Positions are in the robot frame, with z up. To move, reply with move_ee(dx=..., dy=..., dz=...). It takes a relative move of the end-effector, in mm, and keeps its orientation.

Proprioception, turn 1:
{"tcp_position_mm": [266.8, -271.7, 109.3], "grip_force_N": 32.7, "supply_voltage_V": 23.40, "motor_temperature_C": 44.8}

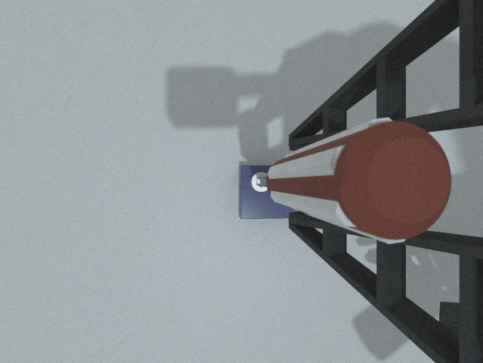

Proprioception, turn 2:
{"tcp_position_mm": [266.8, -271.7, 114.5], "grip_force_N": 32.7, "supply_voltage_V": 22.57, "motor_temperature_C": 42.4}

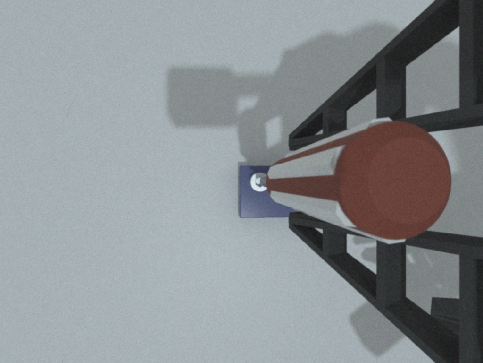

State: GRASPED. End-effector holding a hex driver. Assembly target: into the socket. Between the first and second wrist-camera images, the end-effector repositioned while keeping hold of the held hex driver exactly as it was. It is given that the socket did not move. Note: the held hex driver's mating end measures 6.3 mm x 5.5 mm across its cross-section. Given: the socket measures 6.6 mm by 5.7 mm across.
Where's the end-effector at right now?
[266.8, -271.7, 114.5]
